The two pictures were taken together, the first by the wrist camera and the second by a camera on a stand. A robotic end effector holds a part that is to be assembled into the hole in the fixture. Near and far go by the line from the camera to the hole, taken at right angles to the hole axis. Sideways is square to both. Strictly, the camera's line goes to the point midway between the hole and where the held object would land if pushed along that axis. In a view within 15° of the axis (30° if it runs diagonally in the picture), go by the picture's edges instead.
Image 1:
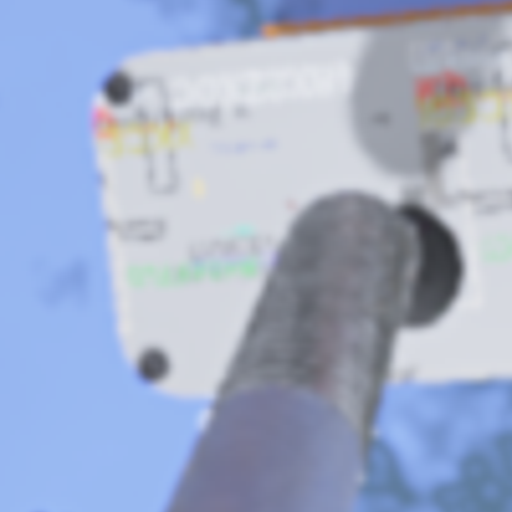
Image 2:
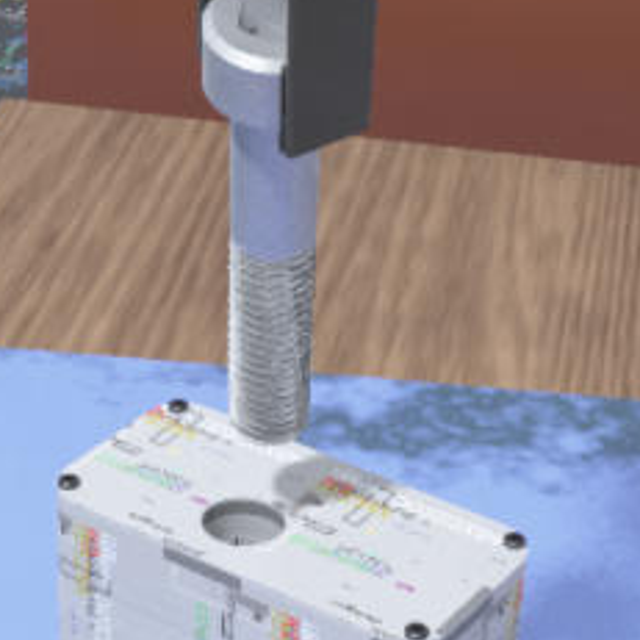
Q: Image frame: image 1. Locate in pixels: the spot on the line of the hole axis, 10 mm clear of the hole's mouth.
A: (382, 276)

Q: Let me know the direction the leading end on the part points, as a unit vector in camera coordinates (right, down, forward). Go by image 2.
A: [-0.03, 0.68, 0.74]

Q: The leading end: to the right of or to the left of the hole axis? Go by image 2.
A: right

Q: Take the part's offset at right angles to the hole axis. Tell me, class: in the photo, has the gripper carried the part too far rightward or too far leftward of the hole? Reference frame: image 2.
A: It has carried it too far rightward.

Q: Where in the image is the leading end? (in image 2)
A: (268, 417)

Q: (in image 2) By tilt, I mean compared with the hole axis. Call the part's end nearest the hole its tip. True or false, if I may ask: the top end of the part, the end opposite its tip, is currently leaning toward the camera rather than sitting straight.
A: True

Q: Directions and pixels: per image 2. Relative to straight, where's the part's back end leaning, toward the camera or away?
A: It's leaning toward the camera.

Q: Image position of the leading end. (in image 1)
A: (352, 249)

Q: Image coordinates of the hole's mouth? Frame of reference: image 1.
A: (401, 266)

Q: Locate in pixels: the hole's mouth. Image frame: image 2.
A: (243, 521)

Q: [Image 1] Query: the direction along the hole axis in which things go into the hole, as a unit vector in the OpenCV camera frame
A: [0.19, -0.10, 0.98]

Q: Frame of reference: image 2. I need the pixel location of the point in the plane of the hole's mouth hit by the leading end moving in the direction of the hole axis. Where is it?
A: (265, 511)

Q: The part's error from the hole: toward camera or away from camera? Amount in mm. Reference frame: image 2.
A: Away from camera, 4.6 mm.

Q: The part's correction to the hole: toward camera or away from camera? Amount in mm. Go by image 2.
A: Toward camera, 4.6 mm.

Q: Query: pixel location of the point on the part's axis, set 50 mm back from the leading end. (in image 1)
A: (297, 407)

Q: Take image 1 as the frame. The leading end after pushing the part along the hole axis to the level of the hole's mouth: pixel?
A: (408, 223)

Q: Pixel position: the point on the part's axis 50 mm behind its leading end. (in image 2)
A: (272, 272)
